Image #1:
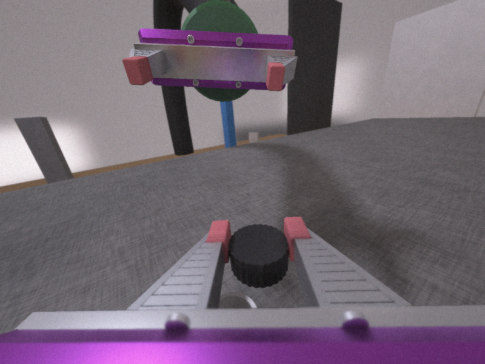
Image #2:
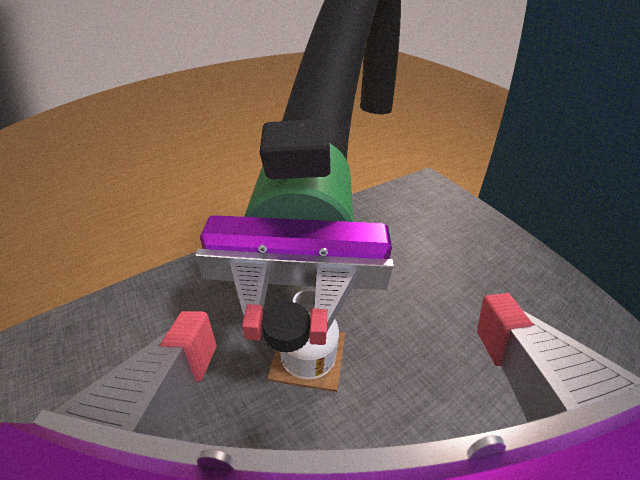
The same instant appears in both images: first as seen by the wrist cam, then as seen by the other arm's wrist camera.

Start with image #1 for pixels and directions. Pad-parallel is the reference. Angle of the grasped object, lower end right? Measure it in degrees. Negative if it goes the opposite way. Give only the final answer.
0

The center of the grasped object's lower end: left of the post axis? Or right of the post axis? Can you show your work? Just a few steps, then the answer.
Lower end at (259, 262), post at (230, 318)
Gap along the axis ≈ 0.6 mm
Pushed straight on, it lands at (259, 263)
Its miss has a component of 33.0 px right
Scale that way ≈ 2.58 px/mm
Offset = 33.0 / 2.58 = 12.8 mm
=> right

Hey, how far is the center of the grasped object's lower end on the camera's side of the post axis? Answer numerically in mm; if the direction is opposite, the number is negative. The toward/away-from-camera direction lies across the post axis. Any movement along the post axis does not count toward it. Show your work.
Image #1: lower end at (259, 262), post at (230, 318)
Image #2: lower end at (286, 332), post at (309, 301)
Let g be the gap along the axis, d the offset away from image #1's camera, and s the offset to the right in image #1
s ≈ 12.8 mm
In image #1 it looks 16.5 mm out along the axis: 0.53 g + 0.84 d - 0.14 s = 16.5
In image #2 it looks -16.9 mm out along the axis: 0.63 g - 0.78 d - 0.05 s = -16.9
Solving: g = 0.6 mm, d = 21.4 mm
=> -21.4
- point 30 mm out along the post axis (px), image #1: (219, 246)
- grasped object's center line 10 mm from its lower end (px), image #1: (258, 244)
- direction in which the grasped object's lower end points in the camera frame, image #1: [0.08, 0.93, 0.37]
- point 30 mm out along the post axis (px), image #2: (309, 264)
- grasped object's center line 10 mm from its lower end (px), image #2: (286, 321)
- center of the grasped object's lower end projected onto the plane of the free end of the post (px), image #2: (286, 333)
